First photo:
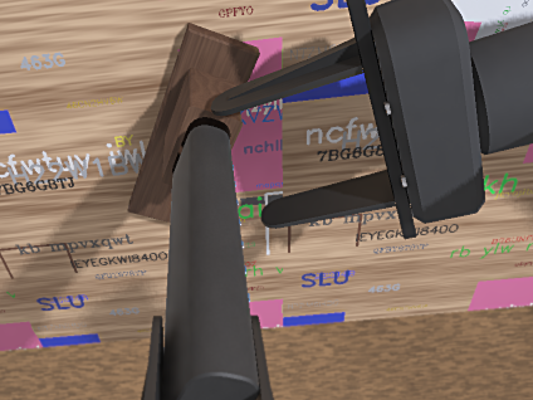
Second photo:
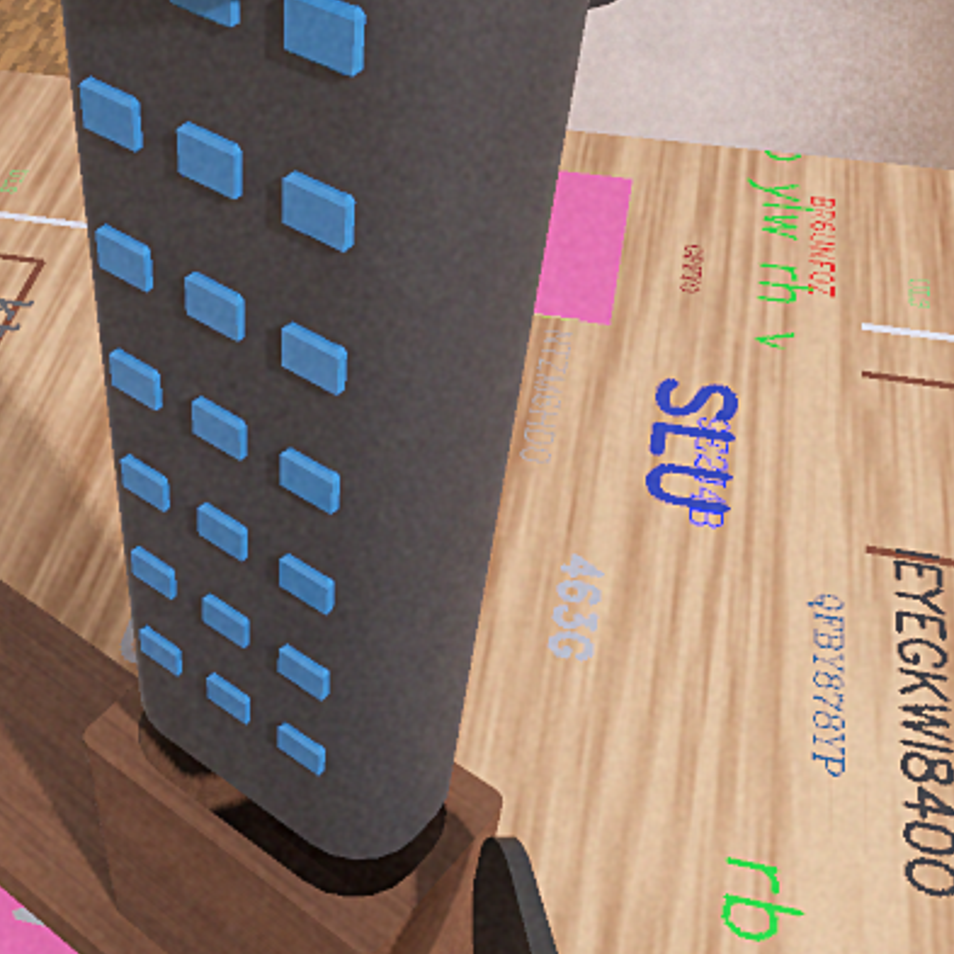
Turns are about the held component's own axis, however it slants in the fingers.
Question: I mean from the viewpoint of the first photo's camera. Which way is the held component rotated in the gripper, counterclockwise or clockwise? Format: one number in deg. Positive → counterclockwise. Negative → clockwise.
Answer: -19.5

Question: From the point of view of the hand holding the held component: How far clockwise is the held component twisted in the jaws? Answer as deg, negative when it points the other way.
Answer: 19.5

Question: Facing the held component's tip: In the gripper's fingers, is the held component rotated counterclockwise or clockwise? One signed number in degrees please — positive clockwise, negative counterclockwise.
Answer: -19.5

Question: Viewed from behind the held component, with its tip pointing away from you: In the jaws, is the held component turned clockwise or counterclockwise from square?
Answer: Clockwise
